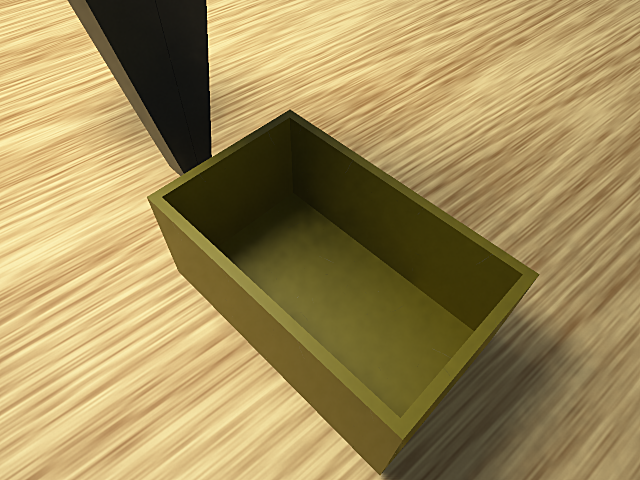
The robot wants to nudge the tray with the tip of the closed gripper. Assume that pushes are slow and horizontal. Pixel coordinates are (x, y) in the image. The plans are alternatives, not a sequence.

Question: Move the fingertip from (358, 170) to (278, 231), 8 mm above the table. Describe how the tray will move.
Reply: It slides, and turns counterclockwise by about 25° (seen from above).

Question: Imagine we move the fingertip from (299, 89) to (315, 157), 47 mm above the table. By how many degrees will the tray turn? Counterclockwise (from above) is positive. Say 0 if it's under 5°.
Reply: 11

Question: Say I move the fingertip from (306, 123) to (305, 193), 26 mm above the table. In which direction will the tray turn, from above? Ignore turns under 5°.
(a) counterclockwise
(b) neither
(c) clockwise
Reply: a

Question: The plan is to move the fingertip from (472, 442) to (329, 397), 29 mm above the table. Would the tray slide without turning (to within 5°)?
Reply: No.

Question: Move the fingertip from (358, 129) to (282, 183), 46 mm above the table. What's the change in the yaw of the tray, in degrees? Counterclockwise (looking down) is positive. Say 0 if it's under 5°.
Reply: 22

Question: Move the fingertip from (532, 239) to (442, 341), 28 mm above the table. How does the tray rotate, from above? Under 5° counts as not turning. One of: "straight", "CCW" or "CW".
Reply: CW

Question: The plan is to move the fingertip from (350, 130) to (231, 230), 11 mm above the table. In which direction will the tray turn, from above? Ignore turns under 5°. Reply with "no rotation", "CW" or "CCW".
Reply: CCW
